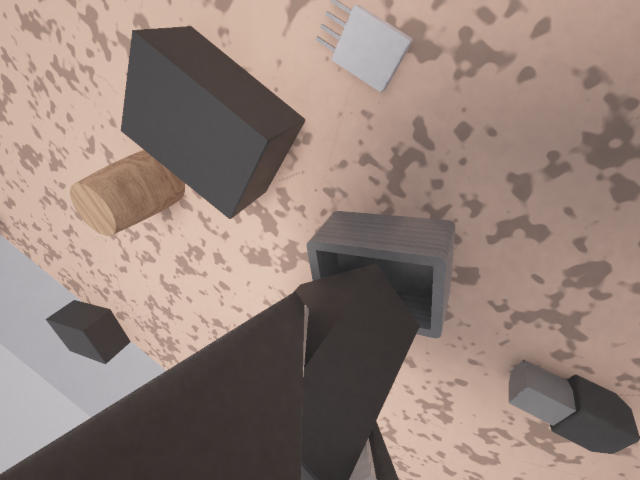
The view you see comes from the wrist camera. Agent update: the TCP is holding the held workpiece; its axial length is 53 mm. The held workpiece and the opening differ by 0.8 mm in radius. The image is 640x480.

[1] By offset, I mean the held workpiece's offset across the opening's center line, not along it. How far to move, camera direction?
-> 4.2 mm toward the camera.
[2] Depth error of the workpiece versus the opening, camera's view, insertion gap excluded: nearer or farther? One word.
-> farther
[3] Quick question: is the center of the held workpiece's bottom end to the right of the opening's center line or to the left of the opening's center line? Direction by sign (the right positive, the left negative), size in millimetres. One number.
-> -3.3
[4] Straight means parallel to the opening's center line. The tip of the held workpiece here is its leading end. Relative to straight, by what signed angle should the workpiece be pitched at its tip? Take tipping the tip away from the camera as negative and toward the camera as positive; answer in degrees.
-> -7°
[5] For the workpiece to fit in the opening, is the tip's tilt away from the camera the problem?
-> No
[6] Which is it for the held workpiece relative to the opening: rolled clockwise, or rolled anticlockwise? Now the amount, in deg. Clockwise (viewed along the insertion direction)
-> Anticlockwise, 31°
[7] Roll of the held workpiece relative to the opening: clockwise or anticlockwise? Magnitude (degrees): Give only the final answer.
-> Anticlockwise, 31°
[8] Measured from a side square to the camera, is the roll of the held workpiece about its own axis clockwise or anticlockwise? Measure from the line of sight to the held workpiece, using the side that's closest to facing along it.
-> Clockwise
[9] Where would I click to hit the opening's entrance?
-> (372, 289)
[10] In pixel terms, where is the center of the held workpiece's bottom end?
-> (355, 302)
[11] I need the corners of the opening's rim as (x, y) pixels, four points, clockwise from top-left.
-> (315, 249), (433, 266), (430, 330), (325, 307)
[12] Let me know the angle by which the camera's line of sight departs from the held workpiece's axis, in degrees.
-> 54°
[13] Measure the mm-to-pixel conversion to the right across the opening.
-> 3.0
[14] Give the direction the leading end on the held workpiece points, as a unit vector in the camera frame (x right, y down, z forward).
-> [0.52, -0.56, 0.65]
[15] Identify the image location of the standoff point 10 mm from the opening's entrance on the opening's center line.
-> (363, 308)
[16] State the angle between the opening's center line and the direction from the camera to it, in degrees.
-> 44°
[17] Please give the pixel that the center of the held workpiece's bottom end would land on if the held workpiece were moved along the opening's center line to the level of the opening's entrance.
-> (359, 292)
